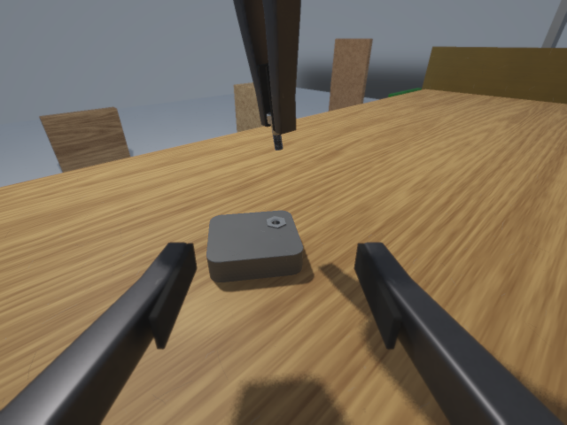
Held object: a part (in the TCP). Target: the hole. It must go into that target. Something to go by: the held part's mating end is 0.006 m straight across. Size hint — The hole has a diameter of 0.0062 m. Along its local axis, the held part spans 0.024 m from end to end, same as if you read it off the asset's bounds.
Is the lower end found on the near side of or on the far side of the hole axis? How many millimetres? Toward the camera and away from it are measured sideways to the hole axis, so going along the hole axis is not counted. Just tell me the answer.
Far side, 1.0 mm

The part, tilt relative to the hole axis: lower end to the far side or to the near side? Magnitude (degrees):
Unclear from this view: somewhere between 2° to the near side and 29° to the far side. A closer look or another angle would help.

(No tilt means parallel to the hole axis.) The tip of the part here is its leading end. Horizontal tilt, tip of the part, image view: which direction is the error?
Right

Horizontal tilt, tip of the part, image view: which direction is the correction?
Left
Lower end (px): (279, 149)
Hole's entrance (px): (276, 221)
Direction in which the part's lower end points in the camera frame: [0.15, 0.82, 0.56]
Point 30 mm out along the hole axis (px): (276, 187)
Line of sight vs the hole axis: 57°
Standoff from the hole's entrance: 58.5 mm
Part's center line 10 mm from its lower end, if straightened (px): (279, 134)
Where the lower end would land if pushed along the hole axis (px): (278, 220)
